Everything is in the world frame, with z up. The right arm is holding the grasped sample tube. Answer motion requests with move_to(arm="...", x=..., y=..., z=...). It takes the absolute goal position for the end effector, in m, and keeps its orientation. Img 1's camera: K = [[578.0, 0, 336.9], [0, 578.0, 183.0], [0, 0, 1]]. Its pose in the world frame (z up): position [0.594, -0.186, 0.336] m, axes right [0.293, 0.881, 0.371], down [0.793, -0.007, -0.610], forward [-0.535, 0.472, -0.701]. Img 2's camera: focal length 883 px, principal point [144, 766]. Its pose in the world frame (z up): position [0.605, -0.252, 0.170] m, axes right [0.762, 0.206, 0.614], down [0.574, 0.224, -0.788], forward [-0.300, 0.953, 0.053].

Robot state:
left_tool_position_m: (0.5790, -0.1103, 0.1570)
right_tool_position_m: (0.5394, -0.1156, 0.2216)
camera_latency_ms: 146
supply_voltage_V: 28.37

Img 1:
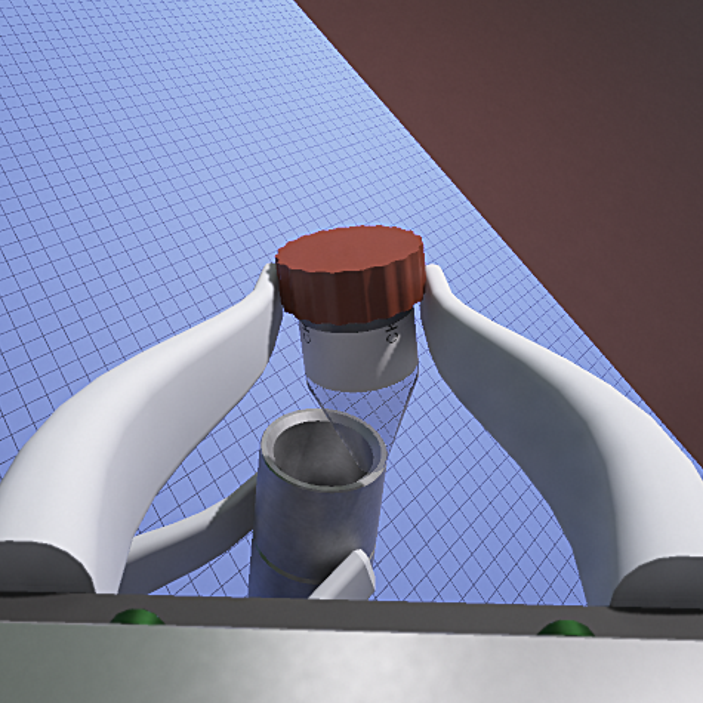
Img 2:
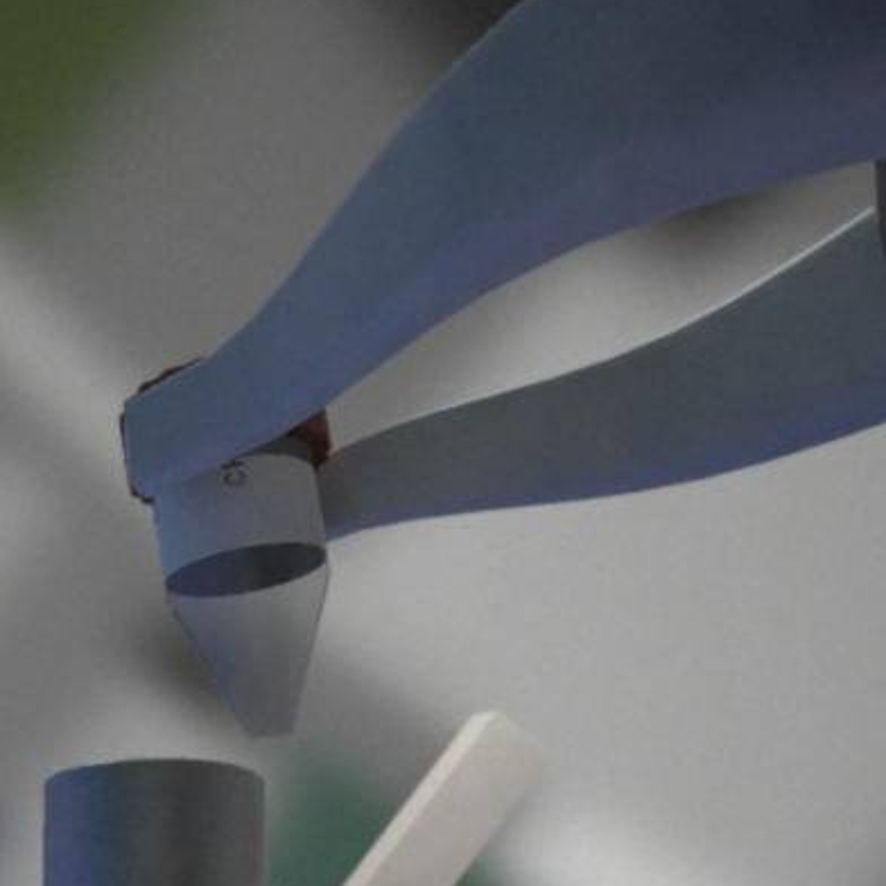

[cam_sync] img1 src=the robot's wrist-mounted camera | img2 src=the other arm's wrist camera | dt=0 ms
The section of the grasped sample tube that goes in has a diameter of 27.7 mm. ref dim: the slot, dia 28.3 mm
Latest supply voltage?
28.37 V
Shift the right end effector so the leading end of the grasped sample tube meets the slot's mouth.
move_to(arm="right", x=0.5292, y=-0.1188, z=0.2036)
